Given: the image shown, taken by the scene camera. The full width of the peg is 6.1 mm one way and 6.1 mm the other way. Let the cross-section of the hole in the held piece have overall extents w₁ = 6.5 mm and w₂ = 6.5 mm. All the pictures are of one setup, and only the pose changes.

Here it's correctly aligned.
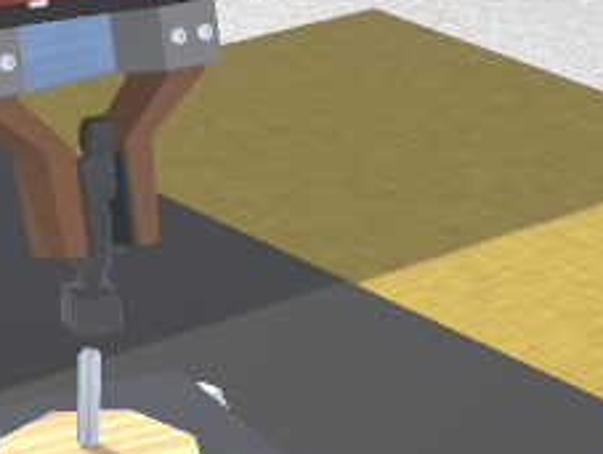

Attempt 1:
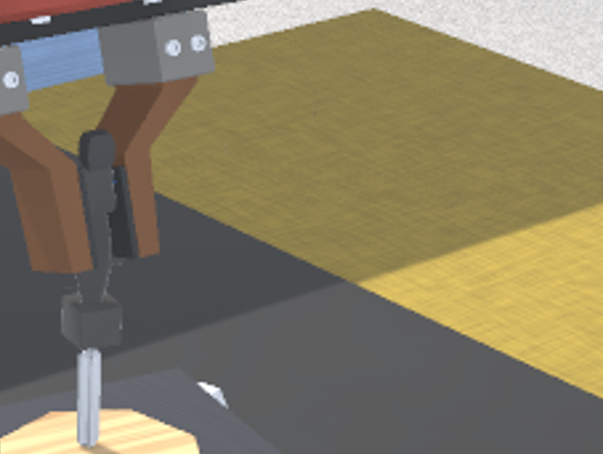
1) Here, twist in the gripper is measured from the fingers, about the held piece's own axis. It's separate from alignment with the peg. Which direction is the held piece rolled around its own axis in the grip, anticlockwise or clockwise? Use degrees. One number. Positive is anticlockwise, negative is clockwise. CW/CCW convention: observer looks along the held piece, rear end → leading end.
-5
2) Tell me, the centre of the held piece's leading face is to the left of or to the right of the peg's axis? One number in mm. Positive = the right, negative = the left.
0.1
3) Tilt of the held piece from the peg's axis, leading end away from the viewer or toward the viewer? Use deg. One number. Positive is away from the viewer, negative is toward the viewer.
0
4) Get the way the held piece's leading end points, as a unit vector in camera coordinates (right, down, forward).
[0.01, 0.91, 0.42]

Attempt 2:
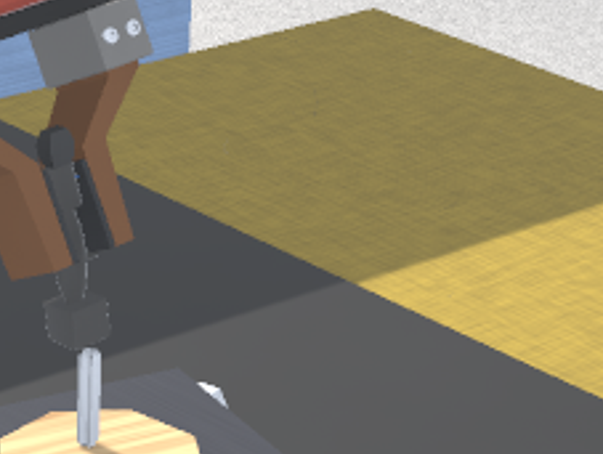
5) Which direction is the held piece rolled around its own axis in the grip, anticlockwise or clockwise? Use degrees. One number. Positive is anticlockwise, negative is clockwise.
0
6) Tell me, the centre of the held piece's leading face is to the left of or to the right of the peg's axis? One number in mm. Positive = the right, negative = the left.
-3.0
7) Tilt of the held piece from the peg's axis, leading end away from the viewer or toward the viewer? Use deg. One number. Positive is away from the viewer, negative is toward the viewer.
-3
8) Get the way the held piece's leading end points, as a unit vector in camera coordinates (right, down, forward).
[0.14, 0.92, 0.36]

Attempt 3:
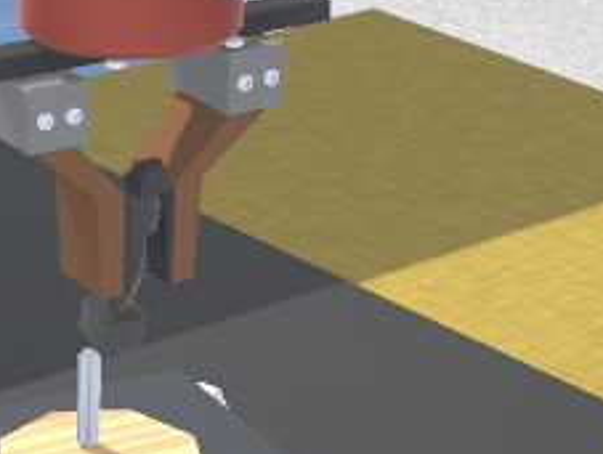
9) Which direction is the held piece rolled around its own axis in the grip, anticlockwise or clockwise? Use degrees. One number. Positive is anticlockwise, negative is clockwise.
0
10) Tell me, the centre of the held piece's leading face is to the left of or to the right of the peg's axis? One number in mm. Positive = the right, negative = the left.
4.8
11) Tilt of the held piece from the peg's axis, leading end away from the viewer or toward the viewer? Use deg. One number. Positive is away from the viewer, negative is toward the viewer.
16
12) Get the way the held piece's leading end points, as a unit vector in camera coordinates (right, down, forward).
[-0.13, 0.75, 0.65]
